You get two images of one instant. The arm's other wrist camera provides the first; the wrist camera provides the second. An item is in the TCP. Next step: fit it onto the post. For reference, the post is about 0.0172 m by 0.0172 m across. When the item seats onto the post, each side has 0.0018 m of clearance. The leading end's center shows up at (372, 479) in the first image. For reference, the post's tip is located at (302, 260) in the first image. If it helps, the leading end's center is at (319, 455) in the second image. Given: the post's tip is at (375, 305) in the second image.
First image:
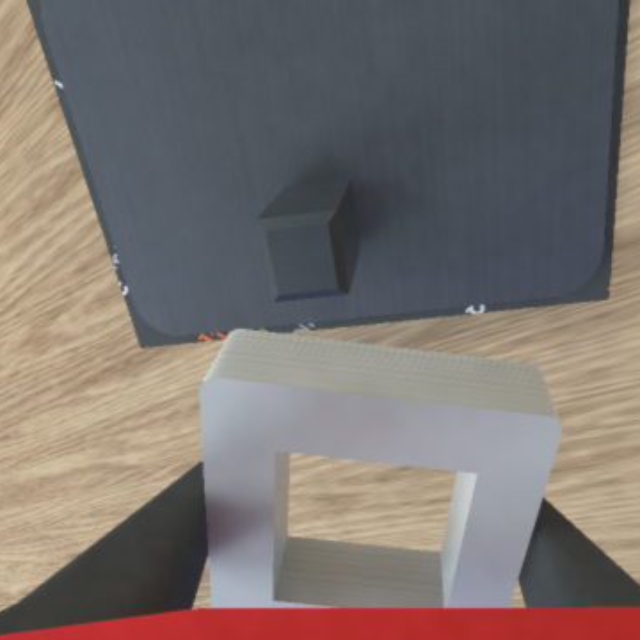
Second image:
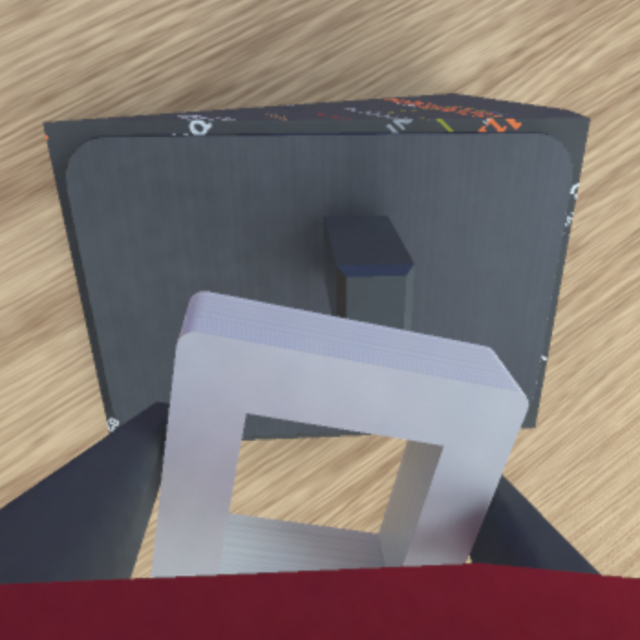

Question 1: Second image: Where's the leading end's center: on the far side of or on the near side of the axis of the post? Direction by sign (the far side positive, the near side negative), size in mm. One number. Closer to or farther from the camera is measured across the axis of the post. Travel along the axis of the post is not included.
-13.3

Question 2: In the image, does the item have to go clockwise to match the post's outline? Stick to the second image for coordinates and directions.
No.

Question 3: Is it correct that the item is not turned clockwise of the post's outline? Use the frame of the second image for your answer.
No
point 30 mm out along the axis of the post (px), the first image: (280, 303)
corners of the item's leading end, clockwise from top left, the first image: (226, 325), (545, 364), (483, 597), (233, 571)
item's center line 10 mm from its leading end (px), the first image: (368, 527)
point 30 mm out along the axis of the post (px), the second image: (395, 361)
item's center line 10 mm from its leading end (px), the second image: (324, 499)
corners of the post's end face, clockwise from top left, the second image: (346, 277), (406, 275), (403, 333), (346, 334)
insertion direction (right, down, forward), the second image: [-0.09, -0.57, 0.82]
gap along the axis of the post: 77.7 mm
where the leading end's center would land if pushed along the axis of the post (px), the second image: (297, 264)
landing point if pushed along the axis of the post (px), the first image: (388, 297)
